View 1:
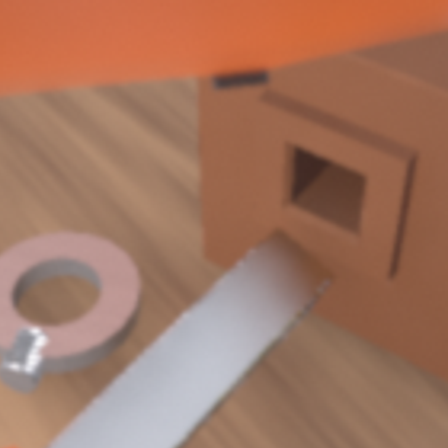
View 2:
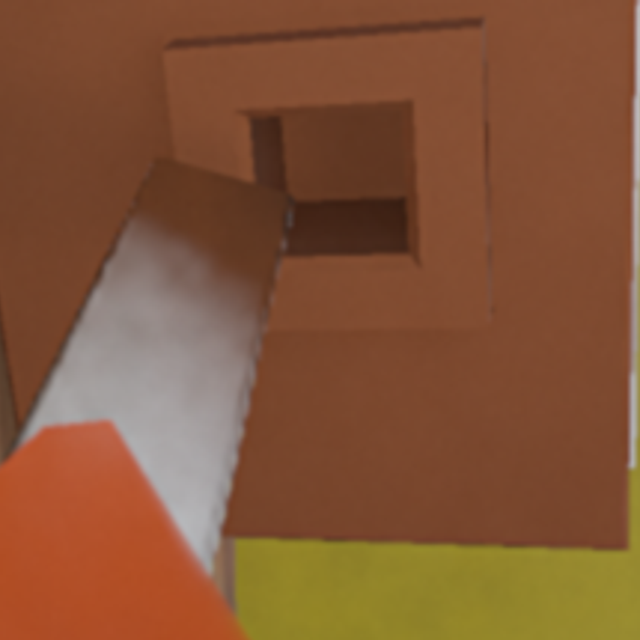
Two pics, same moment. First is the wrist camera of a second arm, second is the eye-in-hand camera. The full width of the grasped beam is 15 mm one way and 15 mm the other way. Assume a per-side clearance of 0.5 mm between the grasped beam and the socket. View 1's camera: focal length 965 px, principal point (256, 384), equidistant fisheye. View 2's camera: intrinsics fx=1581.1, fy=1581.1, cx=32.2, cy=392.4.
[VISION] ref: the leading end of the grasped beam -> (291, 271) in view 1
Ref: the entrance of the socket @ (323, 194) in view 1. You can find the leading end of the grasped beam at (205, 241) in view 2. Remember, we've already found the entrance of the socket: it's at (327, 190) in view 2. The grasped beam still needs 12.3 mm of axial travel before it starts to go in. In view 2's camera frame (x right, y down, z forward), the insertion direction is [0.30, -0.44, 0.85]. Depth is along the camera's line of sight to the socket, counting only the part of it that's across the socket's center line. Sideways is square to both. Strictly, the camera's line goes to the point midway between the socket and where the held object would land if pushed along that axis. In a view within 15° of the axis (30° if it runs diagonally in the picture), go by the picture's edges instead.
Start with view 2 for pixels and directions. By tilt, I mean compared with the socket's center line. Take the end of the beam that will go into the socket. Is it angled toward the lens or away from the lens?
Away from the lens

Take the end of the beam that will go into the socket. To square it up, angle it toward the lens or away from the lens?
Toward the lens

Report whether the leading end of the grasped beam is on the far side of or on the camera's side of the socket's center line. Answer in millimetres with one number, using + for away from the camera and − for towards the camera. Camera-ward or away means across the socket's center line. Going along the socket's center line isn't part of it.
6.0

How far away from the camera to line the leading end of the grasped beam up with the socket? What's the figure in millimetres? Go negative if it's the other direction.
-6.0

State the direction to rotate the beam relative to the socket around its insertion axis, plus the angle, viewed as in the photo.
counterclockwise, 21°

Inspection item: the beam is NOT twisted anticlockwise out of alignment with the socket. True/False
True
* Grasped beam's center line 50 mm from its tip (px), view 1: (131, 434)
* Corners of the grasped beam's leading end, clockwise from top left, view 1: (276, 225), (336, 276), (305, 315), (249, 267)
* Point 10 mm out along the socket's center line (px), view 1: (296, 223)
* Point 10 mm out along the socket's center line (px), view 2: (313, 223)
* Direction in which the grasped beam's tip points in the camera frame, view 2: [0.22, -0.43, 0.87]
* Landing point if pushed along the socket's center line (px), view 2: (228, 201)
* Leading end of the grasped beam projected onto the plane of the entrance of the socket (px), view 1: (323, 235)

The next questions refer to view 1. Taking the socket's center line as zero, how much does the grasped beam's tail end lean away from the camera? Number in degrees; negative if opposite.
-4

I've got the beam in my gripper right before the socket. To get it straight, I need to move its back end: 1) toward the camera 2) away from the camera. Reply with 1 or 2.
2
